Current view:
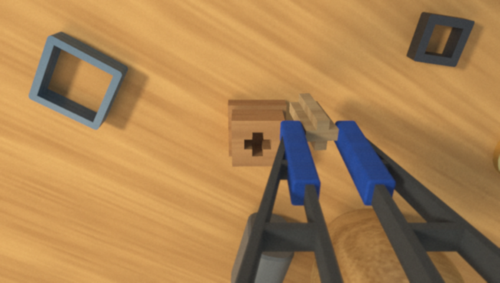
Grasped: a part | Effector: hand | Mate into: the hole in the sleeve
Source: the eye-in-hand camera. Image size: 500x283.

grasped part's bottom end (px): [303, 106]
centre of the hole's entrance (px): [257, 144]
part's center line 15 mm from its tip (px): [312, 121]
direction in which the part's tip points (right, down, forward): [-0.10, -0.46, 0.88]
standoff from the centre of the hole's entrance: 3 mm
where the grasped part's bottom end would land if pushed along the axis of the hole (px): [302, 103]
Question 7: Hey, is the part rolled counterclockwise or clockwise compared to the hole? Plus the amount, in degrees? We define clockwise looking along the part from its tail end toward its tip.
0°
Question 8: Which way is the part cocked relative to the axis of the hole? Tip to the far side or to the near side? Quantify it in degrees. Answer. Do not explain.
1° to the near side
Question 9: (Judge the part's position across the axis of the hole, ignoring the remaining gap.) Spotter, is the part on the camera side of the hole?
Yes
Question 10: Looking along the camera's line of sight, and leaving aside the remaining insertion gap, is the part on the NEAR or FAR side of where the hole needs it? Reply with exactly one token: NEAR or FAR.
NEAR
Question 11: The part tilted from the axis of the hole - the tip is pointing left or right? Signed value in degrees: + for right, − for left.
-5
